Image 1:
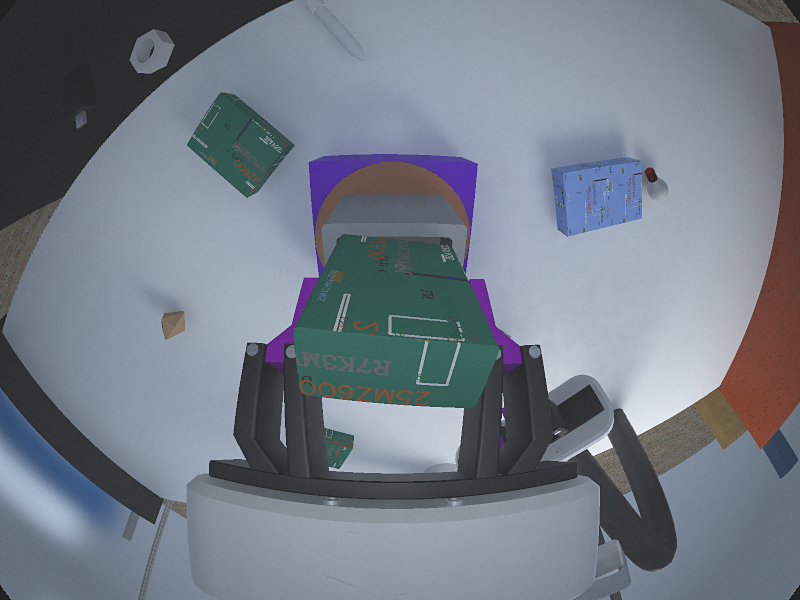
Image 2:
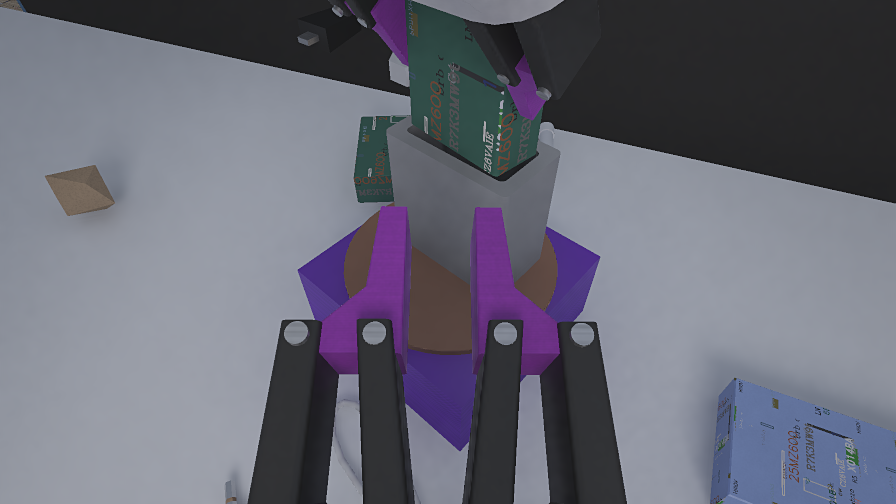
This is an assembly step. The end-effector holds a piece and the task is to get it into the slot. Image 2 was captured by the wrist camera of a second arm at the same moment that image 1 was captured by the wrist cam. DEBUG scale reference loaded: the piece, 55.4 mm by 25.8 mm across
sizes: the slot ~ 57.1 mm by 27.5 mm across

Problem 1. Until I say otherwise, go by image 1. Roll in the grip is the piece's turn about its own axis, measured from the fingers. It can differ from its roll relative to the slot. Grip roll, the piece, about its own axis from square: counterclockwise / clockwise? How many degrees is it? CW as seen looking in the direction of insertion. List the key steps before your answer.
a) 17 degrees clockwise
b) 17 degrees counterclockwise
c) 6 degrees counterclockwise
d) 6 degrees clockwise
Across its leading end, its midline runs from [340, 258] to [448, 269]
Square in the fingers, that would run from [340, 263] to [449, 264]
So it's rolled about 6° clockwise
=> d

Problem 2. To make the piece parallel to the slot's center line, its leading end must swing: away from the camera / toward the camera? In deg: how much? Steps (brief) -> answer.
If it were straight, the piece would be seen about 25° from end-on
It's seen about 23° from end-on
Its tail end leans 25 - 23 = 2° toward the camera, so its leading end points away from the camera
=> Toward, 2 degrees

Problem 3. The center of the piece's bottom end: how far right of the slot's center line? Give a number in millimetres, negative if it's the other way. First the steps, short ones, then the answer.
Leading end at [394, 263], slot at [394, 262]
Gap along the axis ≈ 1.7 mm
Pushed straight in, it lands at [394, 262]
Its miss has a component of 0.3 px right
Scale that way ≈ 2.0 px/mm
Offset = 0.3 / 2.0 = 0.2 mm
=> 0.2

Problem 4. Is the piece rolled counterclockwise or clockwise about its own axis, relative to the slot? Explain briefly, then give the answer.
Across its leading end, its midline runs from [340, 258] to [448, 269]
Matched to the slot, that would run from [340, 263] to [449, 264]
So it's rolled about 6° clockwise
=> Clockwise
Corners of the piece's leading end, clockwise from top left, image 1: [341, 234], [453, 246], [443, 291], [339, 280]
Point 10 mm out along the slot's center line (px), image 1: [394, 271]
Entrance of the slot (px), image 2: [471, 141]
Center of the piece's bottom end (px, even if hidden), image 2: [471, 138]
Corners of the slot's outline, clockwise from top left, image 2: [404, 130], [444, 105], [541, 152], [502, 183]
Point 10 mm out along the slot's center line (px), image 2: [471, 121]
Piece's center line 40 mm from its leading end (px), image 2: [475, 49]
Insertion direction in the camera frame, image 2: [0.00, 0.68, 0.74]
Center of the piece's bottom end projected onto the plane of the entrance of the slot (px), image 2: [471, 141]
